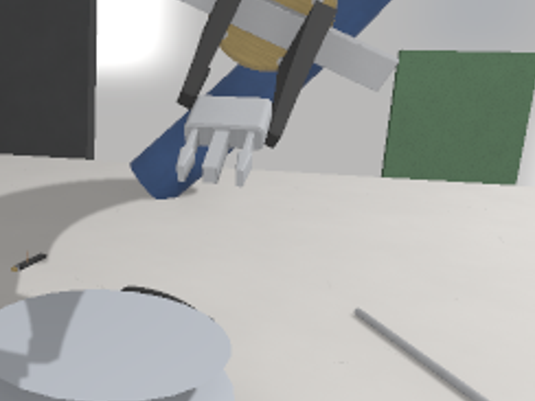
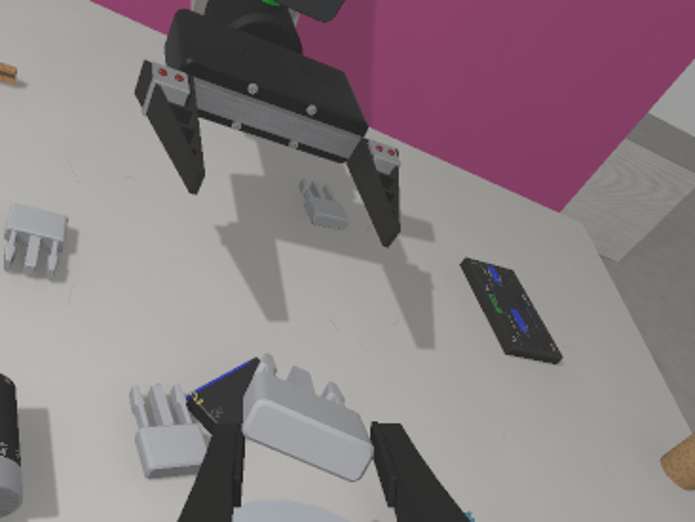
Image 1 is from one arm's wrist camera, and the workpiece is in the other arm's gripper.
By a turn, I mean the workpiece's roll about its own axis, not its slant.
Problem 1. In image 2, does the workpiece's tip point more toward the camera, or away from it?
away

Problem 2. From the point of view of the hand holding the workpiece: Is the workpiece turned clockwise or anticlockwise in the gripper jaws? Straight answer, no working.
clockwise
